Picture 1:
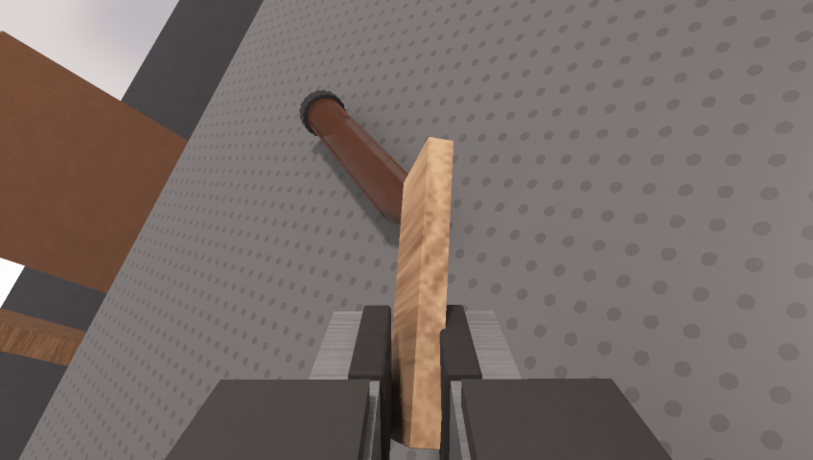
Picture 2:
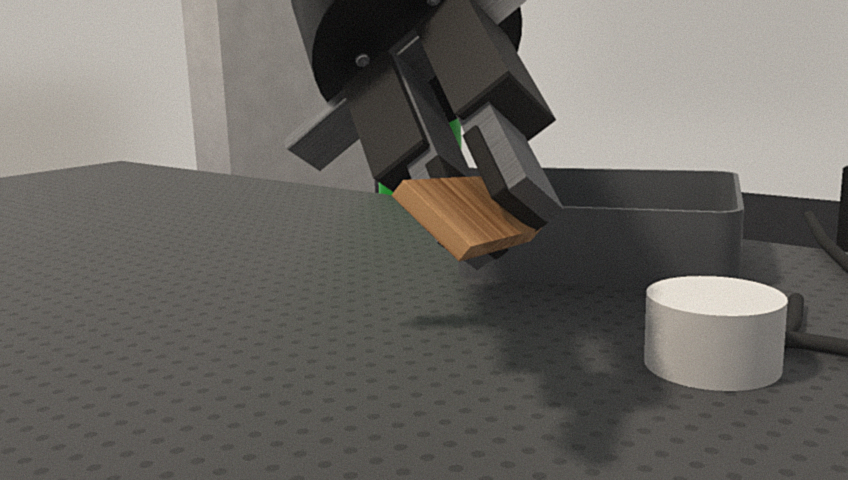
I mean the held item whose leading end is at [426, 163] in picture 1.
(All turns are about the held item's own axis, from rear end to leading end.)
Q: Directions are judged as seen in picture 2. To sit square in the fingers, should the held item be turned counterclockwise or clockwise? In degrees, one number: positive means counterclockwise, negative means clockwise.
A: -13
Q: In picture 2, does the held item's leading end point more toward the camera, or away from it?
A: toward
